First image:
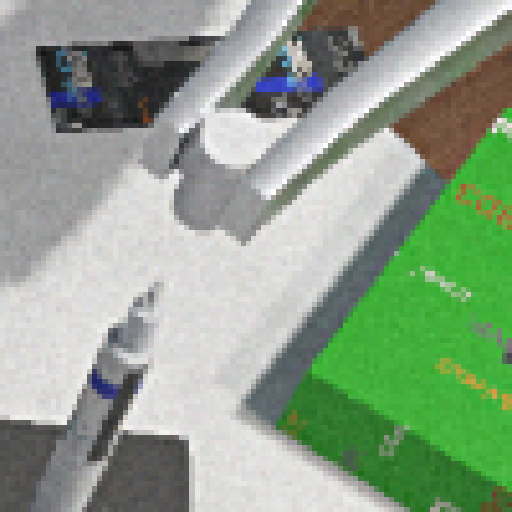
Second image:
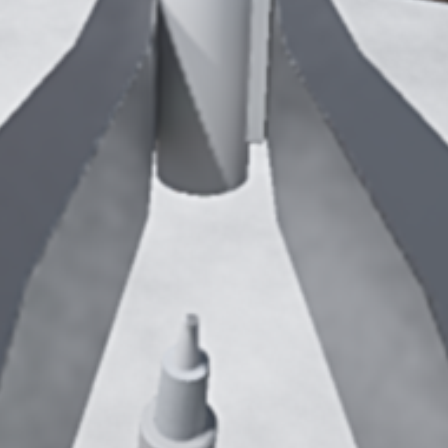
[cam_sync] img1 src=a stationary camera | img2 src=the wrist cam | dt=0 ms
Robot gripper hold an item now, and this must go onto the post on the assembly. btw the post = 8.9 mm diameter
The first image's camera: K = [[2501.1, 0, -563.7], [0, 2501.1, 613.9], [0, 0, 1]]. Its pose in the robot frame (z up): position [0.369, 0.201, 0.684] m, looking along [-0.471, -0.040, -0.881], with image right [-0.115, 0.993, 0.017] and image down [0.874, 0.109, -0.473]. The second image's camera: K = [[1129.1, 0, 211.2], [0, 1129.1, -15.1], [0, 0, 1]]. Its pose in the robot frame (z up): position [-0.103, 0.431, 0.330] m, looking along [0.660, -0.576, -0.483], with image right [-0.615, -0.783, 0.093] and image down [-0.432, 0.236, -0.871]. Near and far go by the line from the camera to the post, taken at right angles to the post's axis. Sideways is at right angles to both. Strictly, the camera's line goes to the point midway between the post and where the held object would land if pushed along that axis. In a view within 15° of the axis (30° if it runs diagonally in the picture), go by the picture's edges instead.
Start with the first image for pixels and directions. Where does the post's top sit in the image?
(159, 283)

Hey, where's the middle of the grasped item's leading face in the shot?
(201, 206)

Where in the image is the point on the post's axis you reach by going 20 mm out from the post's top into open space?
(182, 233)

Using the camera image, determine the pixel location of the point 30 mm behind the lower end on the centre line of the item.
(230, 144)

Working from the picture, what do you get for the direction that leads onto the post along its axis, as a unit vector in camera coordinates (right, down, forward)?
[-0.02, 0.47, 0.88]

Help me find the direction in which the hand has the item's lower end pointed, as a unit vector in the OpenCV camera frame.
[0.08, 0.30, 0.95]

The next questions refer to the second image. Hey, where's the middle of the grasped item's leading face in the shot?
(202, 175)

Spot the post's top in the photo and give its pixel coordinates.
(191, 319)

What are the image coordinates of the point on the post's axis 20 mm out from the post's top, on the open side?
(202, 224)

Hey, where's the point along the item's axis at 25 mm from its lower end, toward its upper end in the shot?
(206, 15)

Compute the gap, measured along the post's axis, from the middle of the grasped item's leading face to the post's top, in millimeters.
30.2 mm

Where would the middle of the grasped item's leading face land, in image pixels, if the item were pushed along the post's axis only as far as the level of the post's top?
(185, 323)

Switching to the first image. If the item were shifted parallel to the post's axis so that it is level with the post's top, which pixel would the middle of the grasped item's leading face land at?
(165, 283)

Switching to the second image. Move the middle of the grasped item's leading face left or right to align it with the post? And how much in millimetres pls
right, 0.8 mm

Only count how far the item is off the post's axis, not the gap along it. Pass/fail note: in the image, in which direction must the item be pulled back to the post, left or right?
Right

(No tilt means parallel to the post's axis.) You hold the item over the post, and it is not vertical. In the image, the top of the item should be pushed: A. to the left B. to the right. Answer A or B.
B

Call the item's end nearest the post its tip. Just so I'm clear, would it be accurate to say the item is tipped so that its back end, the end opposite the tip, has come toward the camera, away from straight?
No

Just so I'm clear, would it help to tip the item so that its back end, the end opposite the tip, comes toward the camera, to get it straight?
Yes
